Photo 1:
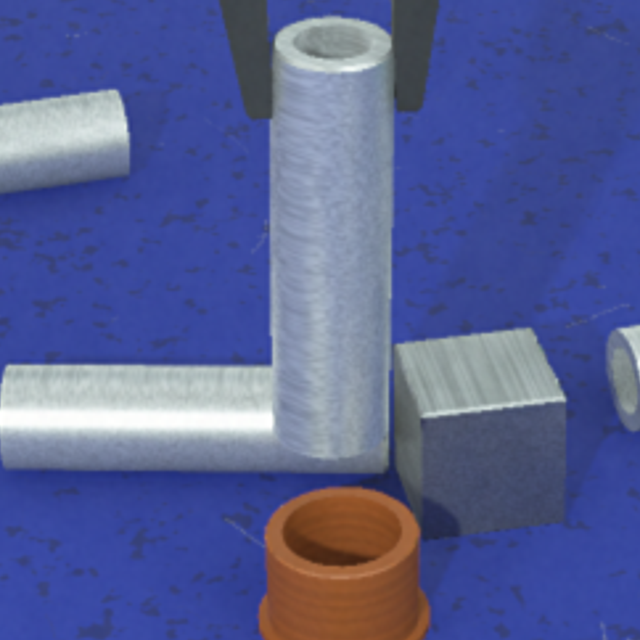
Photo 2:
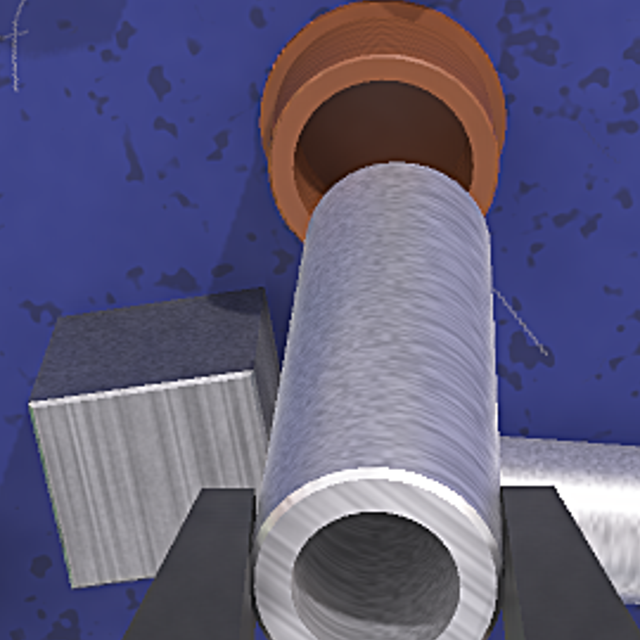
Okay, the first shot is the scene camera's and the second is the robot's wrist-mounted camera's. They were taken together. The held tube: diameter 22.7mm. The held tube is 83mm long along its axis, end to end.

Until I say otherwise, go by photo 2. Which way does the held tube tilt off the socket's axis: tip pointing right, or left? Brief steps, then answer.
Tip at (397,250)
50 mm back along its center line: (385,426)
If it were straight, that would be at (402,422)
The difference has a component of 16.2 px left
At about 9.86 px/mm, that's 16.2 / 9.86 = 1.6 mm
Its tail end leans asin(1.6 / 50) = 2° that way, so its tip points right
Final answer: right
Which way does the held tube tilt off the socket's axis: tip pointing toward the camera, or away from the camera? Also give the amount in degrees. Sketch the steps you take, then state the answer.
Tip at (397,250)
50 mm back along its center line: (385,426)
If it were straight, that would be at (402,422)
The difference has a component of 4.0 px away from the camera
At about 8.96 px/mm, that's 4.0 / 8.96 = 0.4 mm
Its tail end leans asin(0.4 / 50) = 0° that way
Final answer: 0°
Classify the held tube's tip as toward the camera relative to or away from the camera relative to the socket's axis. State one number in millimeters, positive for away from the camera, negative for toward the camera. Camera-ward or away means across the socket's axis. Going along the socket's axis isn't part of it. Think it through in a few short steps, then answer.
Photo 2: tip at (397,250), socket at (383,167)
Photo 1: tip at (330,426), socket at (341,530)
Let g be the gap along the axis, d the offset away from photo 2's camera, and s the offset to the right in photo 2
s ≈ 1.6 mm
In photo 2 it looks 10.2 mm out along the axis: 0.31 g + 0.95 d - 0.01 s = 10.2
In photo 1 it looks 20.1 mm out along the axis: 0.81 g + 0.58 d - 0.02 s = 20.1
Solving: g = 22.4 mm, d = 3.4 mm
Final answer: 3.4
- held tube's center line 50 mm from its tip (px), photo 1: (332,199)
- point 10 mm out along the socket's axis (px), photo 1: (340,488)
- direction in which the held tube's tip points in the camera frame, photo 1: [-0.01, 0.91, 0.42]
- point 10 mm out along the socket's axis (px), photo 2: (383,191)
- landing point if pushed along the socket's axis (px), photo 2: (395,191)
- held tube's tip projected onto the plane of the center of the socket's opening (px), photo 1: (333,520)
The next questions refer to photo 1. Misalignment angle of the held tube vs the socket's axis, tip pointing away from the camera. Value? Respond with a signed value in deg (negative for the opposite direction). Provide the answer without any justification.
-1
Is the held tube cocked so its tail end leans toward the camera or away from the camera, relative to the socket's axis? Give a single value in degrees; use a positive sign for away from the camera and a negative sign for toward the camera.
1
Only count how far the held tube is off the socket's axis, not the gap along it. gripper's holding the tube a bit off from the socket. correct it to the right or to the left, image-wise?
to the right
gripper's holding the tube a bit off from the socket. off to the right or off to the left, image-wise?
to the left
